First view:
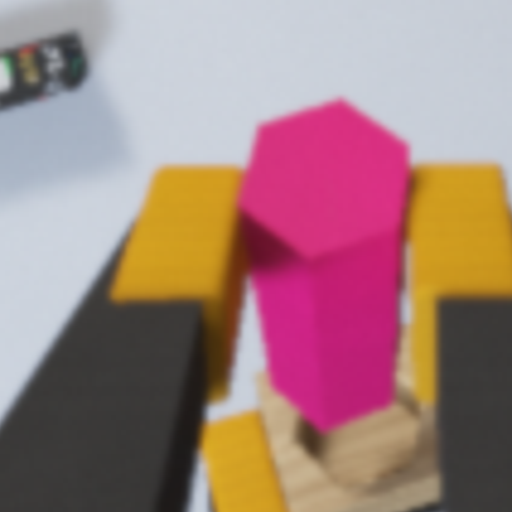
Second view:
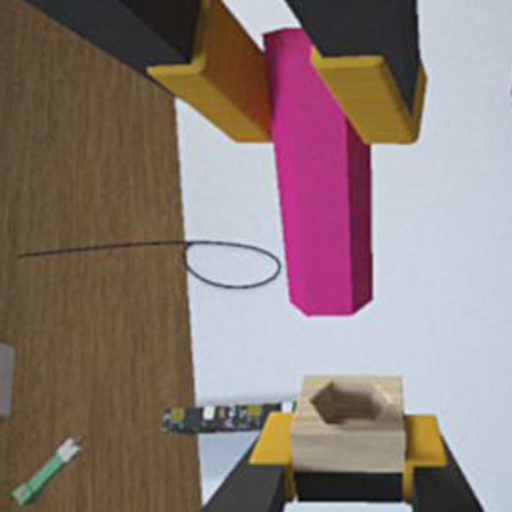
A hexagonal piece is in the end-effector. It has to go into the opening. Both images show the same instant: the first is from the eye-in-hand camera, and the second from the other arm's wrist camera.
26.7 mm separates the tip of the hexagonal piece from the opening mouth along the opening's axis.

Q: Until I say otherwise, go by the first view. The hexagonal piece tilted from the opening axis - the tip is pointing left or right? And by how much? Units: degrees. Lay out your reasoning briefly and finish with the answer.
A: Tip at [336, 362]
30 mm back along its center line: [330, 258]
If it were straight, that would be at [337, 262]
The difference has a component of 6.6 px left
At about 9.2 px/mm, that's 6.6 / 9.2 = 0.7 mm
Its back end leans asin(0.7 / 30) = 1° that way, so its tip points right
=> 1° right
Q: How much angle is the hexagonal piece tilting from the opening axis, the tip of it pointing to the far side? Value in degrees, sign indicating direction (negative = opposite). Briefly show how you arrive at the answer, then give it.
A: If it were straight, the hexagonal piece would be seen about 20° from end-on
It's seen about 21° from end-on
Its back end leans 21 - 20 = 1° to the far side, so its tip points to the near side
=> -1
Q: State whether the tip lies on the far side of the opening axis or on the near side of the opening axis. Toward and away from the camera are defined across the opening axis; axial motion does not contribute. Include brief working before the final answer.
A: The first view: tip at [336, 362], opening at [359, 418]
The second view: tip at [331, 301], opening at [350, 400]
Let g be the gap along the axis, d the offset away from the first view's camera, and s the offset to the right in the first view
s ≈ -3.2 mm
In the first view it looks 6.6 mm out along the axis: 0.31 g + 0.95 d + 0.03 s = 6.6
In the second view it looks 21.2 mm out along the axis: 0.8 g + 0.55 d - 0.24 s = 21.2
Solving: g = 26.7 mm, d = -1.7 mm
=> Near side
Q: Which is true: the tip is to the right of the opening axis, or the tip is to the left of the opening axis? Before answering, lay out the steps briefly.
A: Tip at [336, 362], opening at [359, 418]
Gap along the axis ≈ 26.7 mm
Pushed straight in, it lands at [336, 429]
Its miss has a component of 22.3 px left
Scale that way ≈ 6.89 px/mm
Offset = 22.3 / 6.89 = 3.2 mm
=> Left
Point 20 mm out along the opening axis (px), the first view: [361, 369]
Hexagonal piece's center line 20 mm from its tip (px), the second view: [326, 206]
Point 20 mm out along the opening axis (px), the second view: [348, 327]
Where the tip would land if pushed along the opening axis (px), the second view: [335, 401]
